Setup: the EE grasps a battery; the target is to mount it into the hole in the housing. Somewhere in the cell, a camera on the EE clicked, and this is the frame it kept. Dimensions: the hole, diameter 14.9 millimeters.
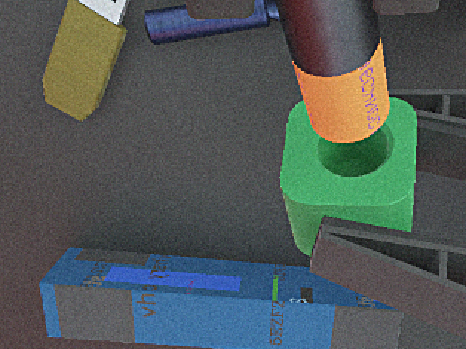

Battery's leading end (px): (349, 111)
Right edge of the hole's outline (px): (388, 140)
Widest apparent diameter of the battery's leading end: 81 px
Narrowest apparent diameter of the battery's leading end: 61 px
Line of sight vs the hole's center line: 42°
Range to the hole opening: 13.0 cm
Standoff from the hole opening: 14.6 mm
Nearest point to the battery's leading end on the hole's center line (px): (348, 86)
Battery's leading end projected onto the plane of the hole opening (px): (353, 167)

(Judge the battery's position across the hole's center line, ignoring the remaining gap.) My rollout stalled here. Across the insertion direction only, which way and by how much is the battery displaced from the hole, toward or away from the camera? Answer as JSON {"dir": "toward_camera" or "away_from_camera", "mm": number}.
{"dir": "toward_camera", "mm": 6.1}

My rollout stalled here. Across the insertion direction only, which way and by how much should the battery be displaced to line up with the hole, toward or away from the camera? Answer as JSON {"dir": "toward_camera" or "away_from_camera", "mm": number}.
{"dir": "away_from_camera", "mm": 6.1}

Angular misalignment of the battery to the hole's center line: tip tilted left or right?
Right

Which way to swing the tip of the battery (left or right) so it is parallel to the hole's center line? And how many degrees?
Left, 6°
